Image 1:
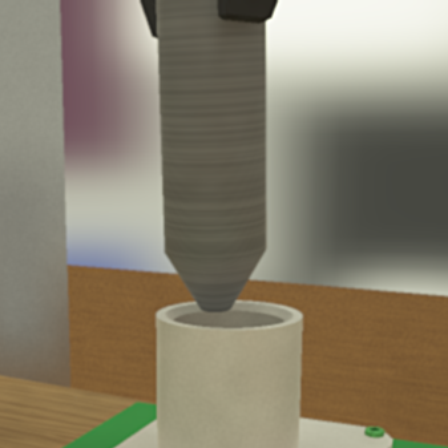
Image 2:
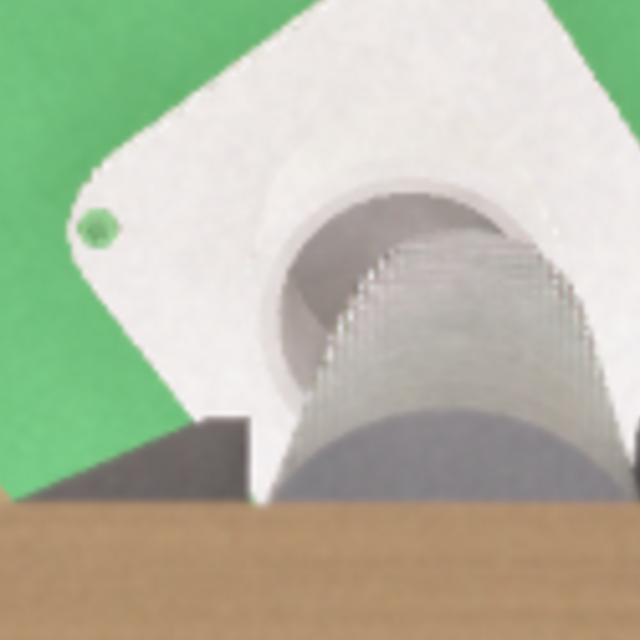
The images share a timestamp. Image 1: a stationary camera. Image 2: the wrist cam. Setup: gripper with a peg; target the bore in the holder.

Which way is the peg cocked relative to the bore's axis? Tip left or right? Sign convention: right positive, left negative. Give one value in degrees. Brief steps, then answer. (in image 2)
Tip at (464, 327)
50 mm back along its center line: (457, 452)
If it were straight, that would be at (496, 494)
The difference has a component of 32.9 px left
At about 12.98 px/mm, that's 32.9 / 12.98 = 2.5 mm
Its tail end leans asin(2.5 / 50) = 3° that way, so its tip points right
Final answer: 3
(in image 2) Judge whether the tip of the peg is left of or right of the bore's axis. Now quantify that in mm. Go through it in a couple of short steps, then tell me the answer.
Tip at (464, 327), bore at (408, 326)
Gap along the axis ≈ 0.5 mm
Pushed straight in, it lands at (463, 326)
Its miss has a component of 55.2 px right
Scale that way ≈ 9.68 px/mm
Offset = 55.2 / 9.68 = 5.7 mm
Final answer: 5.7 mm right
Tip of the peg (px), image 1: (215, 308)
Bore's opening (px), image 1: (228, 314)
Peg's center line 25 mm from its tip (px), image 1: (214, 209)
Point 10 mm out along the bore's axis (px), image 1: (229, 273)
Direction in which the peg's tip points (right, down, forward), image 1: [0.05, 0.96, 0.29]
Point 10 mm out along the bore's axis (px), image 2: (410, 352)
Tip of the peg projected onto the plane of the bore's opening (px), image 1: (215, 310)
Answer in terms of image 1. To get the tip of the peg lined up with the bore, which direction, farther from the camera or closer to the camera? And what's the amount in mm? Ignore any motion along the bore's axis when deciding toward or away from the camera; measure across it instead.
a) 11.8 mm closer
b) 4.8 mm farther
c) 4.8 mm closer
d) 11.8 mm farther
c
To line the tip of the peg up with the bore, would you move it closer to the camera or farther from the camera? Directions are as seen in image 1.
Closer
